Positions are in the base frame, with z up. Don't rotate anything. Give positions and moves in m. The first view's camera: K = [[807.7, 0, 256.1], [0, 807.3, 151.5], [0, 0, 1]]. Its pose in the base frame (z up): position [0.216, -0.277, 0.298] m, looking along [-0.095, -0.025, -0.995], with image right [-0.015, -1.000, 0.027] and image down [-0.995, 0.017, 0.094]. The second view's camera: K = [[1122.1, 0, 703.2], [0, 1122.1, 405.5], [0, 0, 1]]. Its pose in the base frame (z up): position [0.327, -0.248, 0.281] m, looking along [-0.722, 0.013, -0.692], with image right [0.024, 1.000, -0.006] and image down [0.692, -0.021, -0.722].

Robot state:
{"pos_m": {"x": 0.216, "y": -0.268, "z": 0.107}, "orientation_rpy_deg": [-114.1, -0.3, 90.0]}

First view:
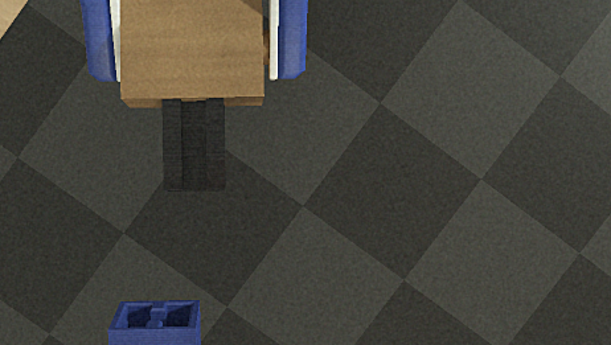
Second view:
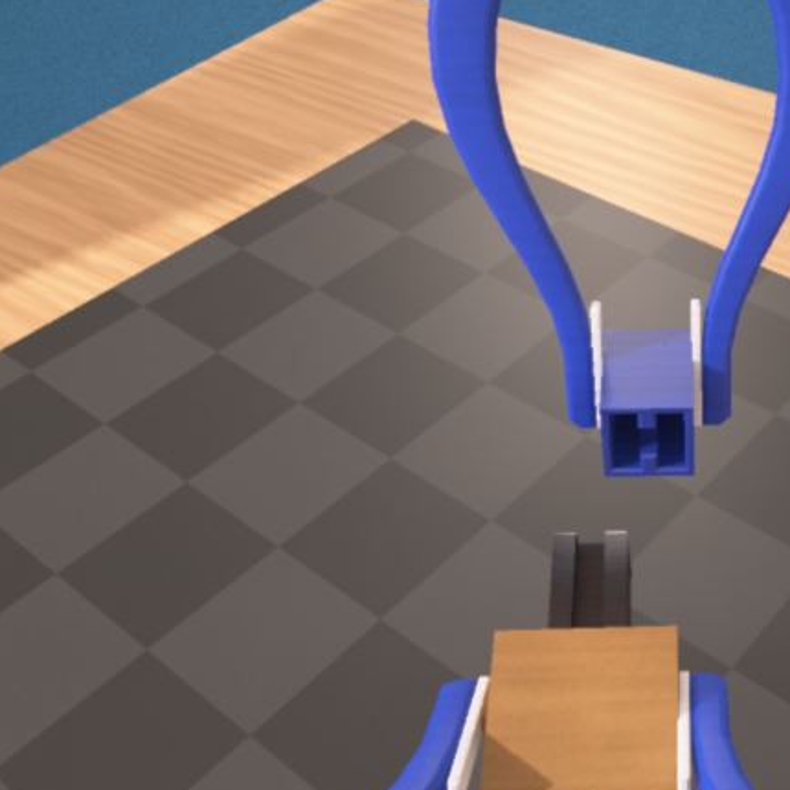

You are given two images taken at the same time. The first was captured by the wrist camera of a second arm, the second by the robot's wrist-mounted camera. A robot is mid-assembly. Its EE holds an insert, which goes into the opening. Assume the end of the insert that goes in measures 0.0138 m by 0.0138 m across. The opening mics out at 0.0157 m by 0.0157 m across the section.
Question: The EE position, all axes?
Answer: {"x": 0.216, "y": -0.268, "z": 0.107}
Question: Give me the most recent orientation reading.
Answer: [-114.1, -0.3, 90.0]
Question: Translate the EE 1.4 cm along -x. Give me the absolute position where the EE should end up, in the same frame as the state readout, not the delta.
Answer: {"x": 0.202, "y": -0.268, "z": 0.107}
